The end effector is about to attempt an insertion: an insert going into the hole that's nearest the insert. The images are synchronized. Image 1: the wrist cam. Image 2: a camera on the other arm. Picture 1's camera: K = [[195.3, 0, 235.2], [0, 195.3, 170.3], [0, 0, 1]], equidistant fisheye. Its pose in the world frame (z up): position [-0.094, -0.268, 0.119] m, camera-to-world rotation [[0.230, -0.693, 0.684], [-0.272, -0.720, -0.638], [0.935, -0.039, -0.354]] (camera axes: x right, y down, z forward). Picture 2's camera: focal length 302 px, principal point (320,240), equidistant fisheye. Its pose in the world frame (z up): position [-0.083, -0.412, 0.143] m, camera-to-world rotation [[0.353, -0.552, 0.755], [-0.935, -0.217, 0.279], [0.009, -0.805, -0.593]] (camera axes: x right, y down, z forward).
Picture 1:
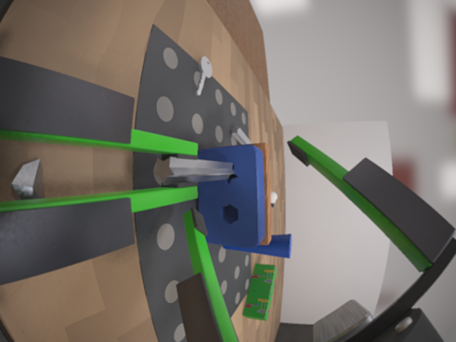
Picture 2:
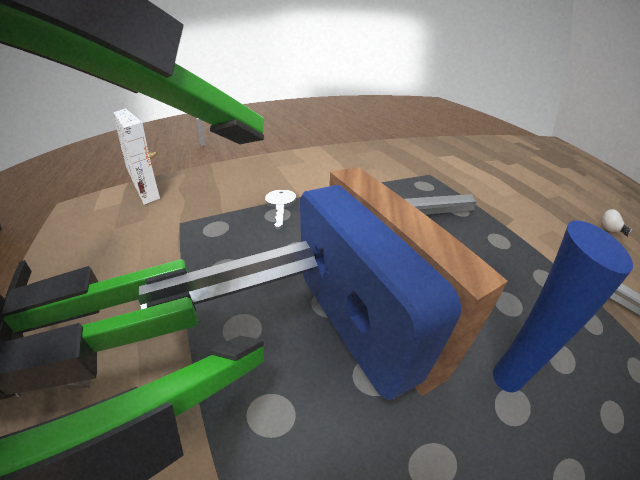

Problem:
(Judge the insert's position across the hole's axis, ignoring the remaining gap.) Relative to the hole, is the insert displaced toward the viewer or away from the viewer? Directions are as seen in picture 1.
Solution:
Toward the viewer
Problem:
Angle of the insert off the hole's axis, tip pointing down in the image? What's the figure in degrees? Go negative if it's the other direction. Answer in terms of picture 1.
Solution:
0
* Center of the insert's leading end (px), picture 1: (227,170)
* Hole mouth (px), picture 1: (227,174)
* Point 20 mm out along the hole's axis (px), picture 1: (217,174)
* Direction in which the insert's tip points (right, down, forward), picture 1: [0.35, 0.00, 0.94]
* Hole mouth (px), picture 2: (319,260)
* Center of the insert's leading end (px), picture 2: (310,255)
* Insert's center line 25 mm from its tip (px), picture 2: (259,270)
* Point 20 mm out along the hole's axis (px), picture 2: (279,272)
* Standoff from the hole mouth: 3.0 mm
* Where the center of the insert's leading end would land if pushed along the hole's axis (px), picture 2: (316,254)
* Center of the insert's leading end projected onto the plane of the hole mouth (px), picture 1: (229,170)
